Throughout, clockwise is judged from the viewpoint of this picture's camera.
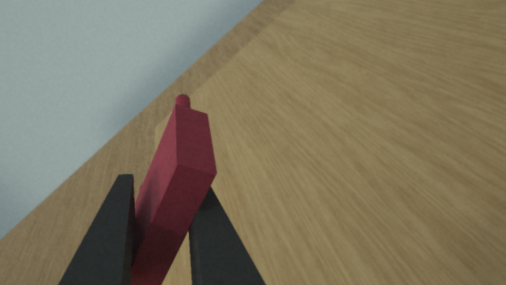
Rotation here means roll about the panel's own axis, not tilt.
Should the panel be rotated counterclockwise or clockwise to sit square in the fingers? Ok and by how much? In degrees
19° counterclockwise
